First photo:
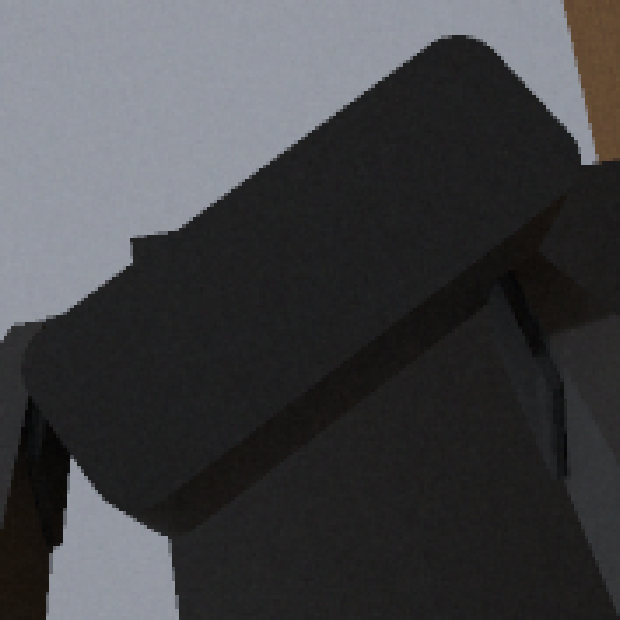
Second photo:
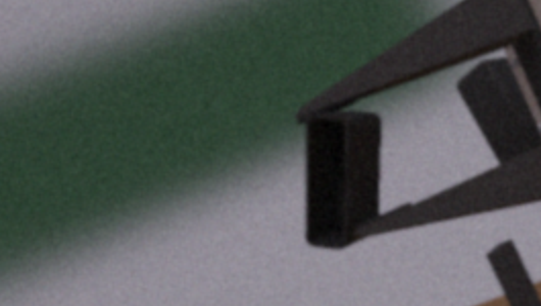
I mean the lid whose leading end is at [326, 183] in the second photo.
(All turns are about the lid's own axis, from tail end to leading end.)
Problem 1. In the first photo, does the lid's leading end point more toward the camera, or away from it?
away

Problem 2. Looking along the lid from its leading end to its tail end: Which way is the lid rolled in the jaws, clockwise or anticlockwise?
clockwise

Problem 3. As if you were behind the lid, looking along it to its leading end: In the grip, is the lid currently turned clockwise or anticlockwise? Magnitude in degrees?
29 degrees anticlockwise
